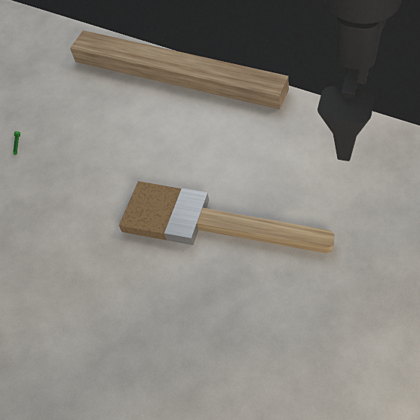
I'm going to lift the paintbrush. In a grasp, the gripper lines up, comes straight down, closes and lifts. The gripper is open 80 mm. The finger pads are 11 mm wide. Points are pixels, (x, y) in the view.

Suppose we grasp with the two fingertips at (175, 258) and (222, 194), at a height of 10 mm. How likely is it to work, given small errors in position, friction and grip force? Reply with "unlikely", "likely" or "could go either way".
could go either way
